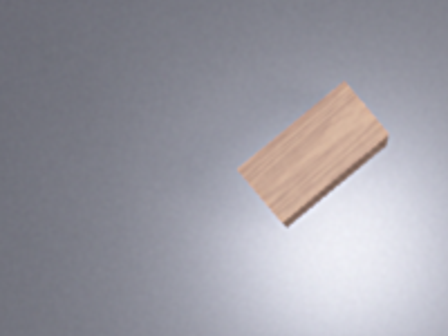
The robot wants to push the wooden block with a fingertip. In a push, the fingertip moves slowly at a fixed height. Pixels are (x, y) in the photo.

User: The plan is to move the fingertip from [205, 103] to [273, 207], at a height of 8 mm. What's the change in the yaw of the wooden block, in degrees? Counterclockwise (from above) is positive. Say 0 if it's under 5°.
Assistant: 32
